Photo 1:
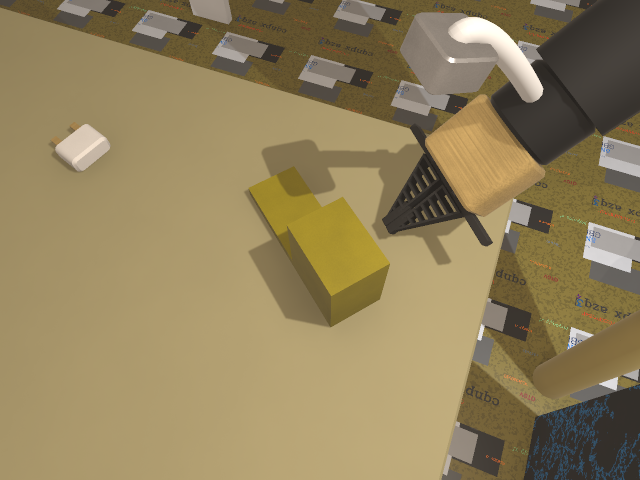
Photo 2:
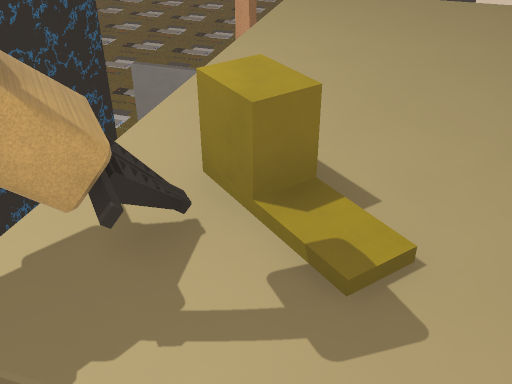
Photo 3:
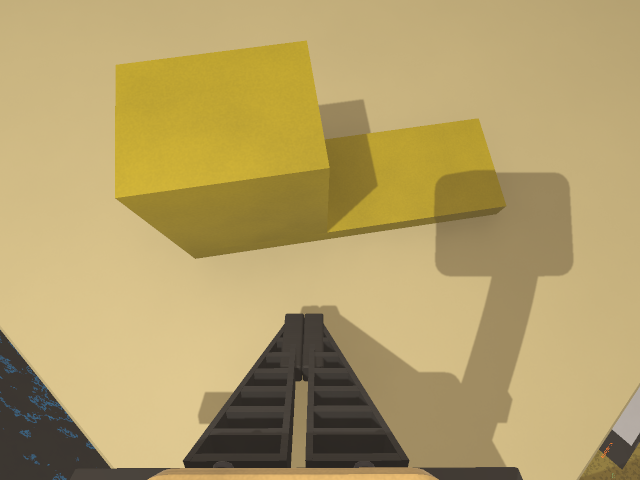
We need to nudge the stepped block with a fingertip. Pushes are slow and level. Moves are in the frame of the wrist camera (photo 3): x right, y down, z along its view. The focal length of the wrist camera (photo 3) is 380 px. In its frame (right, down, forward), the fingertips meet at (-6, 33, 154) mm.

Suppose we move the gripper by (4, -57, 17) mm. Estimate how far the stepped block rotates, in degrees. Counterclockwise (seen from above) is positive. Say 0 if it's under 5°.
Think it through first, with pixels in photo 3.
The push goes from (304, 320) to (314, 186).
In photo 3, it goes mostly up.
The center of mass is at (272, 170). Projected to the push's height, it's at (277, 187).
The push's line passes right of the center of mass.
Pushing up, right of the center of mass, turns it counterclockwise.
Answer: 22

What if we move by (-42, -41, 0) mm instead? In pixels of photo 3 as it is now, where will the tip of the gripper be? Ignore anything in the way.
(200, 219)

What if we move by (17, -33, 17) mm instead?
(342, 239)

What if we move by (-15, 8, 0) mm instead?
(268, 340)

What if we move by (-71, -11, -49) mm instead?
(43, 319)
